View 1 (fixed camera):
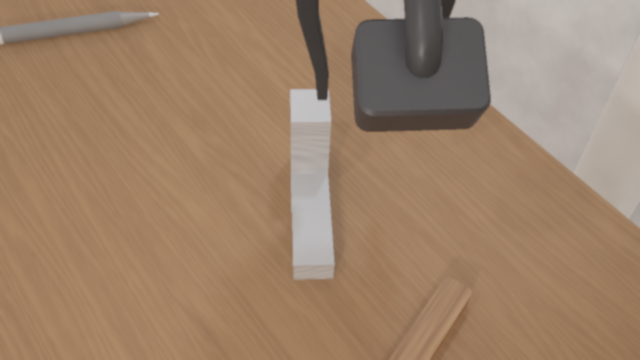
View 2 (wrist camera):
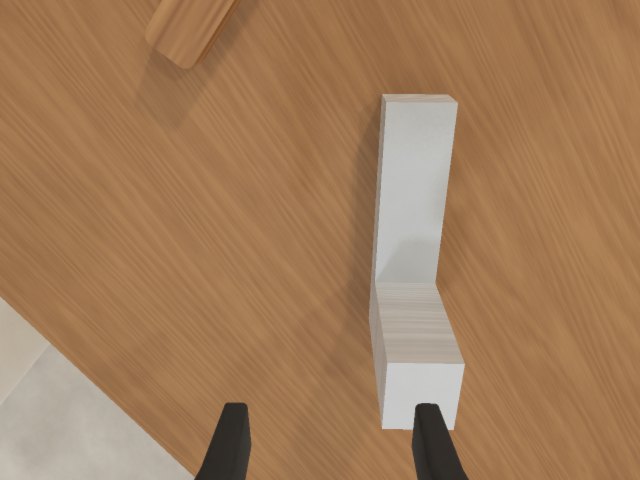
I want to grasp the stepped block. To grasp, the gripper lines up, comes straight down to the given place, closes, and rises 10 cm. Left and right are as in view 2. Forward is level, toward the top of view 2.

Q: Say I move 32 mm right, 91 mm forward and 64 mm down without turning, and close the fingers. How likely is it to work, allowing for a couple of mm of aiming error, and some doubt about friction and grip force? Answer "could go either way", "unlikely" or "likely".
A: unlikely

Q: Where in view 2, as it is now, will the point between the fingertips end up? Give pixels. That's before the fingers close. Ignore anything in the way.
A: (434, 64)

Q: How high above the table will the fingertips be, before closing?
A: 36 mm

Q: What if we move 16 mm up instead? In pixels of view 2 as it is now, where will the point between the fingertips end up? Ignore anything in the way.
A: (331, 474)

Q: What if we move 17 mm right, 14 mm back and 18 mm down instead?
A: (381, 416)

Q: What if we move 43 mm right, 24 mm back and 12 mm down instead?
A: (460, 453)

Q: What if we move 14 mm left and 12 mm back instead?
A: (285, 456)
